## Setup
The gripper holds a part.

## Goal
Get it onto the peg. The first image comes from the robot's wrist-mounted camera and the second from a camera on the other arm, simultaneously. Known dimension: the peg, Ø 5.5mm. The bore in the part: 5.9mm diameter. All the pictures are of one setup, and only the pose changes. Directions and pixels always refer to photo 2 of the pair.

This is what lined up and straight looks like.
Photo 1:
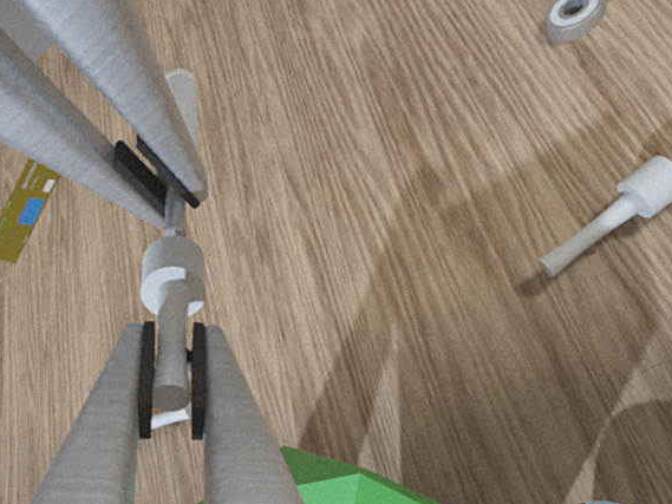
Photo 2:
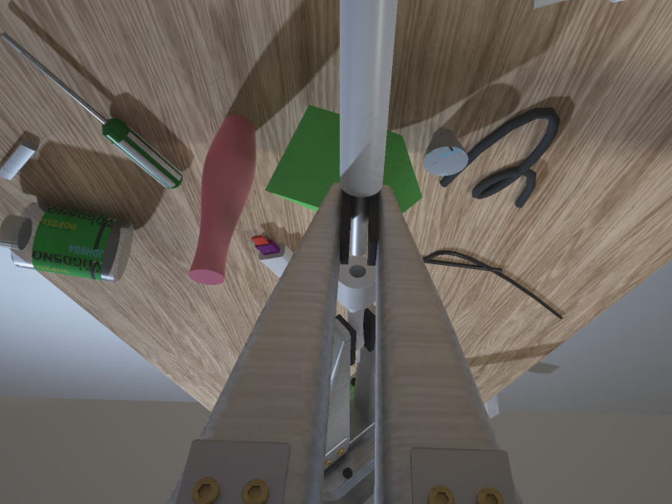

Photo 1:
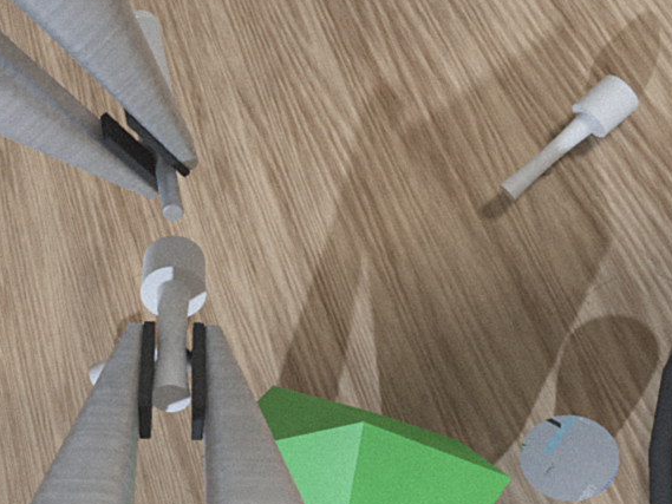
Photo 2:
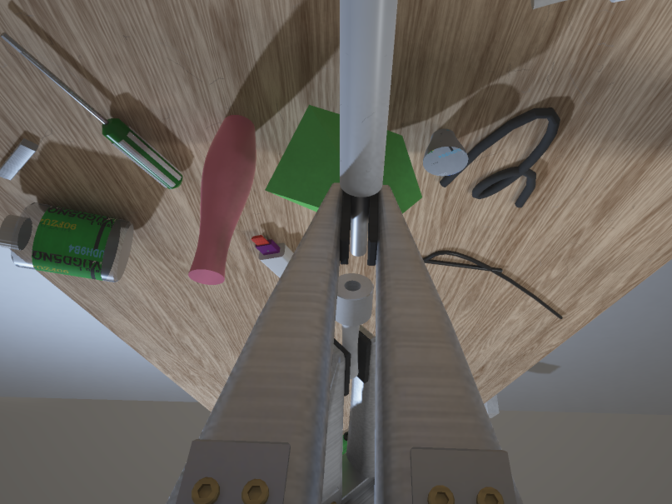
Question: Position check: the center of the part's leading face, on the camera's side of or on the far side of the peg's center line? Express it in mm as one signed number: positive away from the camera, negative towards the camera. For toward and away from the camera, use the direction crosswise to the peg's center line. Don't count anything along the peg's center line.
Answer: -1.1
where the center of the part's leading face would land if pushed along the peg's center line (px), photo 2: [353, 253]
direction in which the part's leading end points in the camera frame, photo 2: [0.05, -0.84, -0.55]
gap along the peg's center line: 16.8 mm
